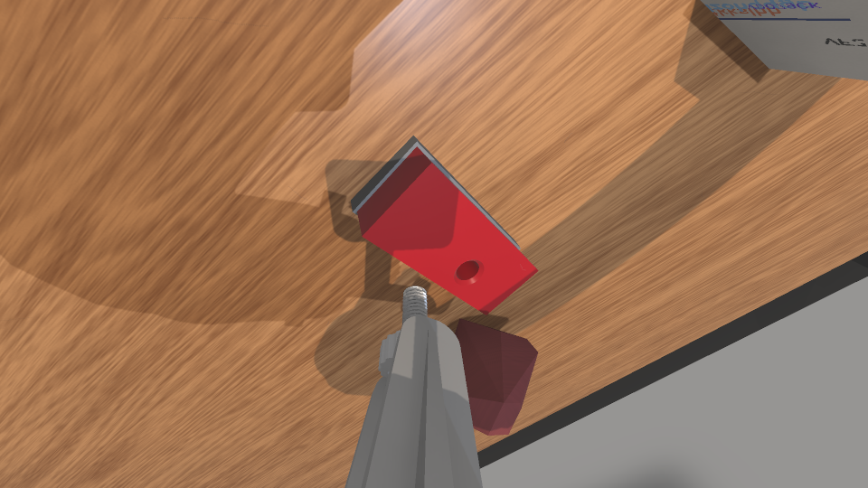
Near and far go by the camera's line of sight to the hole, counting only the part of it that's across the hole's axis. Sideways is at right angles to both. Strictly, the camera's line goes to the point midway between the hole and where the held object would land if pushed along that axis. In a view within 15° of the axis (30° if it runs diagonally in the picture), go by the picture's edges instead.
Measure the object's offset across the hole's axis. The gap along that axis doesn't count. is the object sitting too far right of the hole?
no
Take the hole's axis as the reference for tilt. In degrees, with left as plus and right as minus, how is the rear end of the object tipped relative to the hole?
+16°
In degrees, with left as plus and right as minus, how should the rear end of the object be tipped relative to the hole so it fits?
-16°
